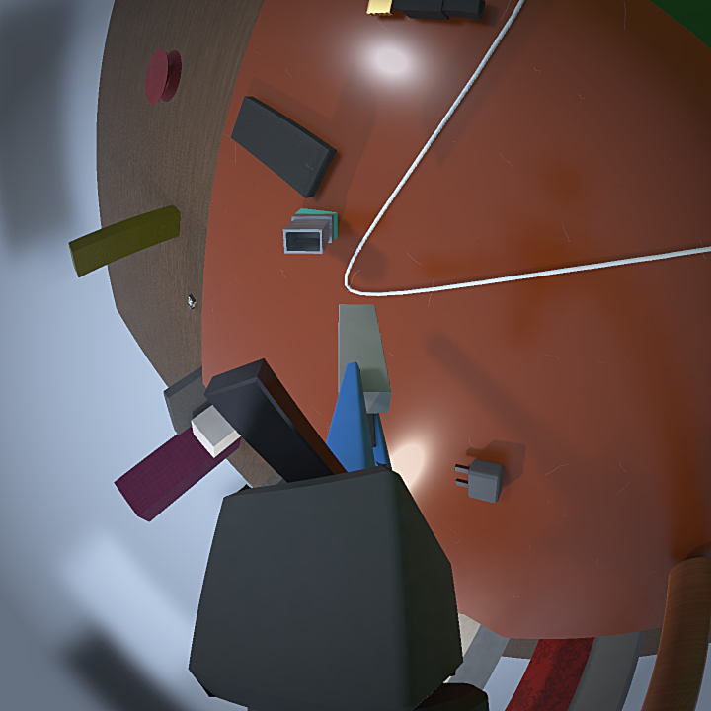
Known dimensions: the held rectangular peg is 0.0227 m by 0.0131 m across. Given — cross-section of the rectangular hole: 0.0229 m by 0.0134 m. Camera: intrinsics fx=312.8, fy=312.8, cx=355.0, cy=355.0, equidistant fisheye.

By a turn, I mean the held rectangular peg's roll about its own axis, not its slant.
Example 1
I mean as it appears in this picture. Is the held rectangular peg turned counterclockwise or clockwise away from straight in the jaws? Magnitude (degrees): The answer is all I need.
clockwise, 24°

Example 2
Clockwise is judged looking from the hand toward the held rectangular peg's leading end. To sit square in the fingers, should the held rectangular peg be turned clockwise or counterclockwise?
counterclockwise

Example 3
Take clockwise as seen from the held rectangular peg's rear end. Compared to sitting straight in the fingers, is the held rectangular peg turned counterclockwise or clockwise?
clockwise

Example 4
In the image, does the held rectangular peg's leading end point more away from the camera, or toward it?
away
